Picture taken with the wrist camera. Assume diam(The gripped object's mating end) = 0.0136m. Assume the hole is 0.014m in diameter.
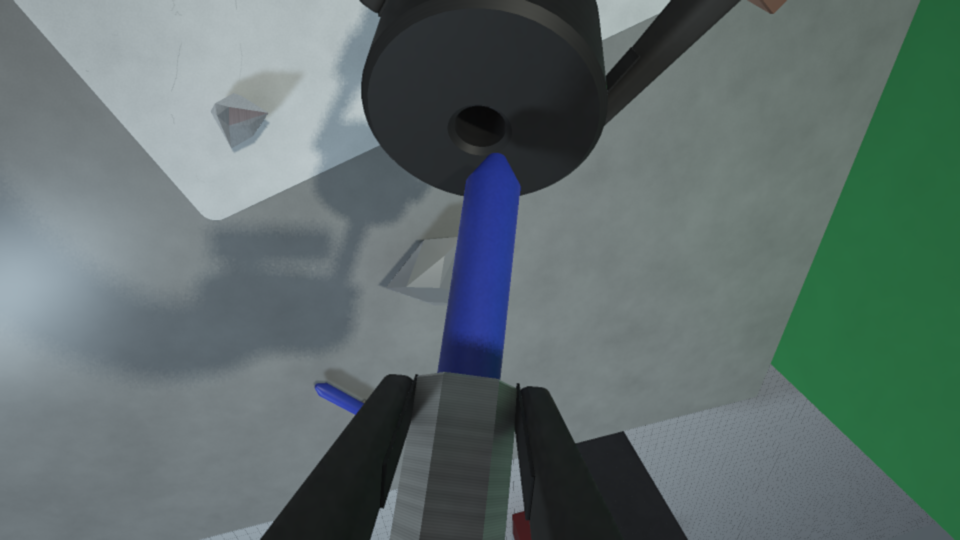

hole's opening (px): (479, 131)
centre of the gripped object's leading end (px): (496, 158)
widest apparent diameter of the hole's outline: 52 px
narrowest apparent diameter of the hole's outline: 41 px
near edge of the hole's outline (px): (481, 109)
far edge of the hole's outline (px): (478, 150)
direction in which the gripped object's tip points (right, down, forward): [0.11, -0.93, 0.35]
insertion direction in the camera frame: [0.07, -0.84, 0.53]
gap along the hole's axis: 10.6 mm
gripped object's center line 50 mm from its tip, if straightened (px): (482, 339)
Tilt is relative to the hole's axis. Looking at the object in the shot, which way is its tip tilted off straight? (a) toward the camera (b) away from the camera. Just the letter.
a
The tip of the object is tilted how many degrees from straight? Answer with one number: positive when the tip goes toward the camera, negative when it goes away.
+12°
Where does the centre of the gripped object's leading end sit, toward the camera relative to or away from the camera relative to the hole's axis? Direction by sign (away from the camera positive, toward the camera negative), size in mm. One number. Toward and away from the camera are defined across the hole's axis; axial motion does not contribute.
-1.2
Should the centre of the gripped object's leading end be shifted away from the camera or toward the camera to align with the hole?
away
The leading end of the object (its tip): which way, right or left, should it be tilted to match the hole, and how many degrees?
Left, 2°
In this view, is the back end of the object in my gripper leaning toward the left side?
Yes
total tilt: 12°
